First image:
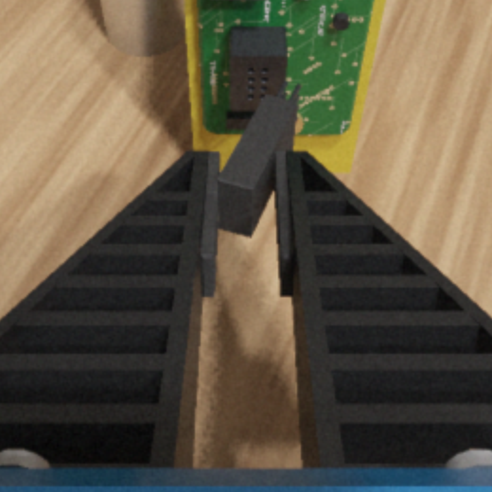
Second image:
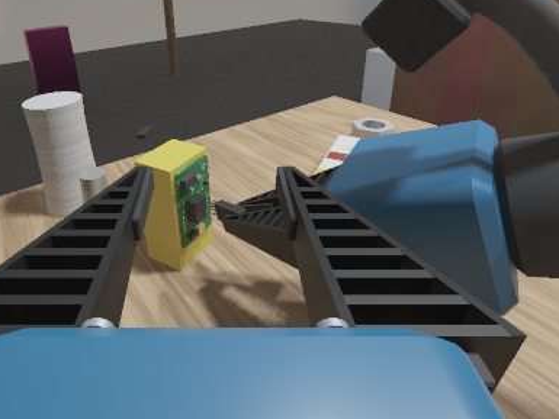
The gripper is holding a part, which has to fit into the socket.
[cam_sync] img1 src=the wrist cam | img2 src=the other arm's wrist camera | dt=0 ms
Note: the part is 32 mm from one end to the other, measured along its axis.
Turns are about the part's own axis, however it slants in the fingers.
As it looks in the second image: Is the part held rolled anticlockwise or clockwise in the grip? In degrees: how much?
2.4° clockwise
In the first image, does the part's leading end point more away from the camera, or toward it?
Away
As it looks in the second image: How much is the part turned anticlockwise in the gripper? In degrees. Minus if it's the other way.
-2.4
